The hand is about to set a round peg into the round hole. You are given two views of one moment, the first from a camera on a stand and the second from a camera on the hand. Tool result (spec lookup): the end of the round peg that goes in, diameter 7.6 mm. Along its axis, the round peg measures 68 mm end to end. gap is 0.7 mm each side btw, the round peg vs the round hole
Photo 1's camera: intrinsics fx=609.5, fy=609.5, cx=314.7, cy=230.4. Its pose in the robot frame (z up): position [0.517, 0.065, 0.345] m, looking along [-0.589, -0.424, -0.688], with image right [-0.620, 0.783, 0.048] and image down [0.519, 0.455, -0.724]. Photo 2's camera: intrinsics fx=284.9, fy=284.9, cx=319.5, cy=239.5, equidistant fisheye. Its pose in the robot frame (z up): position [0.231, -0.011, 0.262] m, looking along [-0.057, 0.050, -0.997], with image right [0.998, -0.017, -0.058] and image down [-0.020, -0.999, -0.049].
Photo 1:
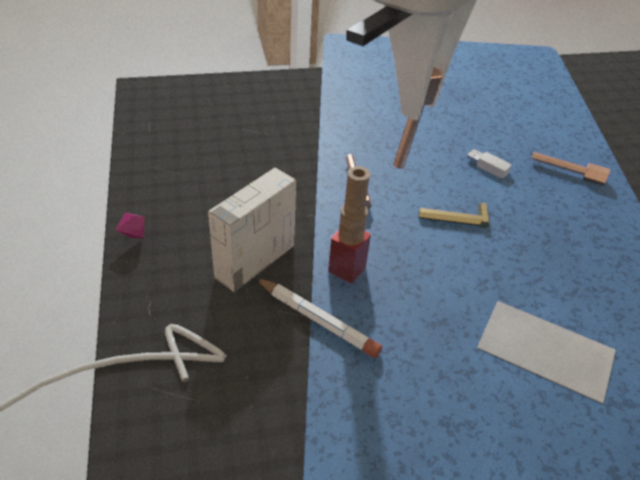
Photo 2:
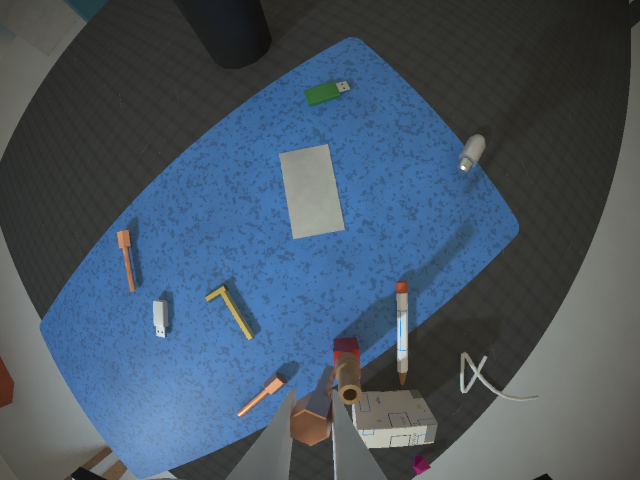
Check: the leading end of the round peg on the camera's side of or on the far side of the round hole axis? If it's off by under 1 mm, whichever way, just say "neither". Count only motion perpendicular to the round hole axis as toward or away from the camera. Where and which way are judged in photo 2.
Camera's side

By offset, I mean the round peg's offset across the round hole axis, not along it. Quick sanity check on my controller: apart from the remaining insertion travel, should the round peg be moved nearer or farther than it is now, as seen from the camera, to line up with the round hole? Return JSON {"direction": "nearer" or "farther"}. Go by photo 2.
{"direction": "farther"}

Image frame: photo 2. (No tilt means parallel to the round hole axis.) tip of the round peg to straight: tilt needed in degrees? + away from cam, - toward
-5°

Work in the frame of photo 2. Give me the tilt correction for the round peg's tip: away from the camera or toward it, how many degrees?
Toward the camera, 5°

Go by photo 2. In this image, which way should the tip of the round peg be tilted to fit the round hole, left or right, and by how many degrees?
Left, 5 degrees

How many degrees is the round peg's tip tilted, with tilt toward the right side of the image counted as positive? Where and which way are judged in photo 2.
5°
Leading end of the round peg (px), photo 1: (398, 165)
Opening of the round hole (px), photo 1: (358, 173)
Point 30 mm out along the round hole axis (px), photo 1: (363, 135)
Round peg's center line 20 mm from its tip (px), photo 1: (407, 140)
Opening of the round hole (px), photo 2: (350, 394)
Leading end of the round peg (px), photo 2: (330, 371)
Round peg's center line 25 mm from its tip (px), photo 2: (324, 386)
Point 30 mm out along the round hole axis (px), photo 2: (352, 419)
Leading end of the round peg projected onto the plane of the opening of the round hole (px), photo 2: (330, 364)
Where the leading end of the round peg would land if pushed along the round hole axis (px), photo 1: (396, 178)
